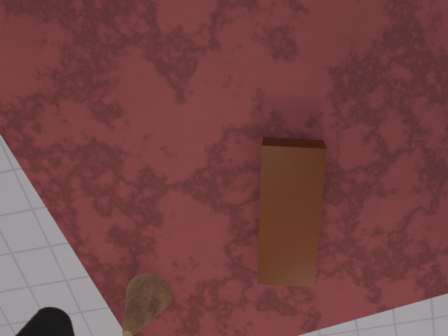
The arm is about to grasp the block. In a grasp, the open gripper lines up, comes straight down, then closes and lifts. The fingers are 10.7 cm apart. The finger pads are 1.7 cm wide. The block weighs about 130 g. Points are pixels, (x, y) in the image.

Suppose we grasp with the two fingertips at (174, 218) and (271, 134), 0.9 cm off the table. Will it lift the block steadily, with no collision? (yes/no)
no
